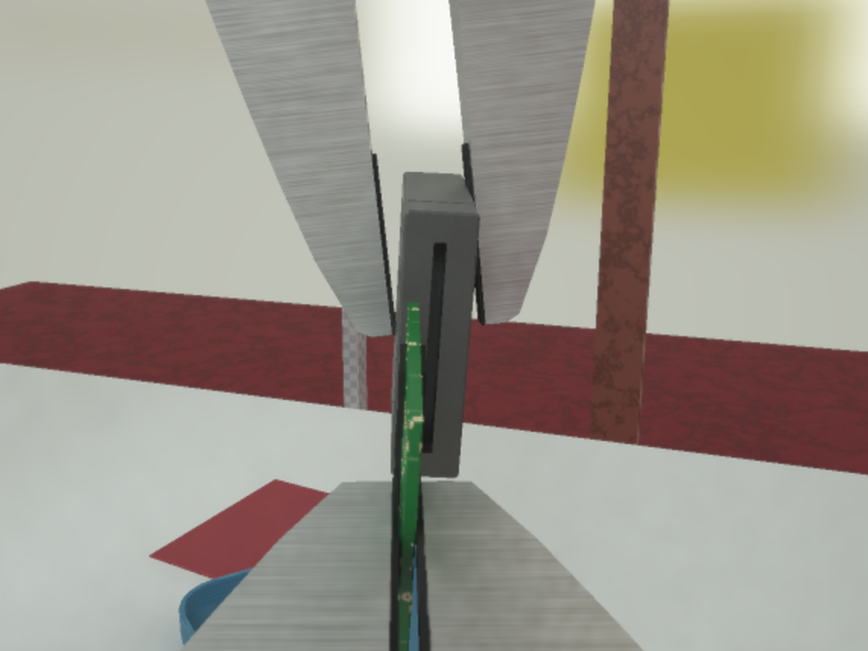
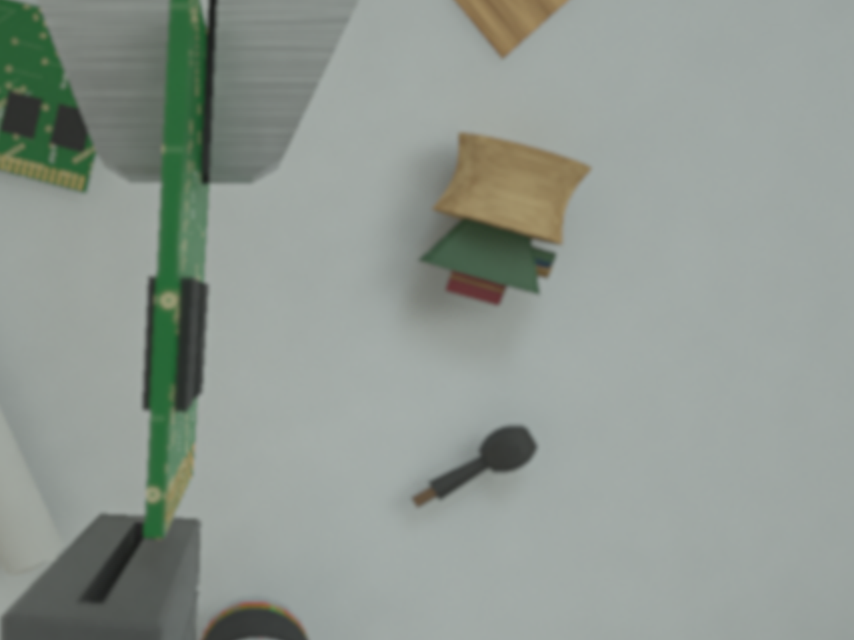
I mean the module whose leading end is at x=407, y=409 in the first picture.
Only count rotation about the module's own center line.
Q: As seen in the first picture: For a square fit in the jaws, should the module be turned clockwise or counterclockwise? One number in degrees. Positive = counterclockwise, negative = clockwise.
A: 3

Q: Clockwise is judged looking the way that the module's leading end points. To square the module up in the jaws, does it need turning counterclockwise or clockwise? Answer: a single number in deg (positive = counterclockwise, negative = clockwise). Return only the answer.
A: 3

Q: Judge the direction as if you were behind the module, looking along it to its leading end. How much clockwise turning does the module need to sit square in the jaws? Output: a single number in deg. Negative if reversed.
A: -3
